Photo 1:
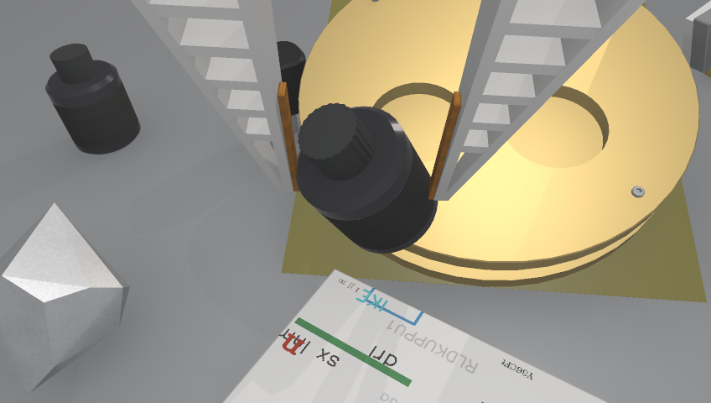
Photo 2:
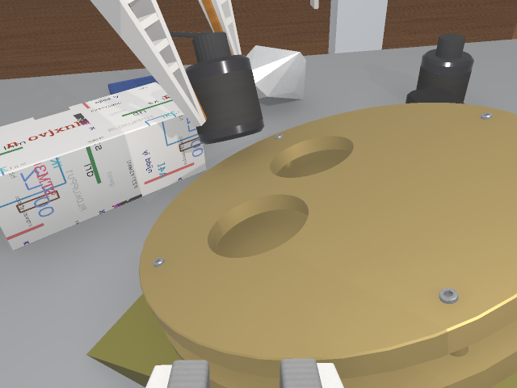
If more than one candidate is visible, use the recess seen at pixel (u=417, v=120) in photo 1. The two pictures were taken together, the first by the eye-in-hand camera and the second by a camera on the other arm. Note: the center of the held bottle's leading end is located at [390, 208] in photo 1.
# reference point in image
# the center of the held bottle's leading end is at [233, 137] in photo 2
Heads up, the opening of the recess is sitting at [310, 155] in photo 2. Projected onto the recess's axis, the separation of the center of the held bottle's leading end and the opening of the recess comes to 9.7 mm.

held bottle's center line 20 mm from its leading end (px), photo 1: [368, 181]
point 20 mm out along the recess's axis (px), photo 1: [417, 85]
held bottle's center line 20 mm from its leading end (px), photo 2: [223, 97]
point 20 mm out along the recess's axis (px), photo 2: [298, 113]
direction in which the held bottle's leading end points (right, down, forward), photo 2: [0.22, 0.96, 0.18]
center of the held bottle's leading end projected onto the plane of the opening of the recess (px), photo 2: [239, 154]
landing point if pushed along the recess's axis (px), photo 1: [391, 221]
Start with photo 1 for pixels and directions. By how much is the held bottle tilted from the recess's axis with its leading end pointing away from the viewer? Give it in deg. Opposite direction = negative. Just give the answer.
2
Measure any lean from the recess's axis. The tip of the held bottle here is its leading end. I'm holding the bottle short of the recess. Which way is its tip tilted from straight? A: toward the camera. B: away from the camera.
B
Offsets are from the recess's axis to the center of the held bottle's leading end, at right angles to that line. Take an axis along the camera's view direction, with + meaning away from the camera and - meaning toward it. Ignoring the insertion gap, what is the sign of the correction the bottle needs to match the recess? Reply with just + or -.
+
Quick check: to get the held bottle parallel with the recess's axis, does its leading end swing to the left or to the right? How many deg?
17° left
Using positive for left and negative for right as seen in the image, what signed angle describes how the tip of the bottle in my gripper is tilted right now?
-17°
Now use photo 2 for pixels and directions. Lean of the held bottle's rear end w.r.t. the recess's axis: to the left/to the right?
right
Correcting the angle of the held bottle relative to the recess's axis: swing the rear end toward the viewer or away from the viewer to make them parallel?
toward
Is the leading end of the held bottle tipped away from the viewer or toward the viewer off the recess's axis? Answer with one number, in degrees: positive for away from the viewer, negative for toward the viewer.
-16
